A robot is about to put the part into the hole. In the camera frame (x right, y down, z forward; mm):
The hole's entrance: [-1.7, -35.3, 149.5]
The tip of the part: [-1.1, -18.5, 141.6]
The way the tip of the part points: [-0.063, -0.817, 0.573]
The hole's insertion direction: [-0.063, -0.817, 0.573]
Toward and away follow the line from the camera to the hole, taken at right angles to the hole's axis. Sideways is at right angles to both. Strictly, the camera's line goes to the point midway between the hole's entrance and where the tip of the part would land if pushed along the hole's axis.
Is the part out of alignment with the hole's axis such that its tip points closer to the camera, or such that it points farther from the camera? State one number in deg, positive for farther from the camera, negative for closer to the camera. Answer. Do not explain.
0
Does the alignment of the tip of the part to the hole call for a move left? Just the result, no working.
No
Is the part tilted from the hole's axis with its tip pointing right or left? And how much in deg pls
0 deg
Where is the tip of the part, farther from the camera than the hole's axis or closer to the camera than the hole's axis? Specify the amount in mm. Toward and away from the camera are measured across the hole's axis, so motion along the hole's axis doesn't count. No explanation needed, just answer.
Farther, 3.1 mm
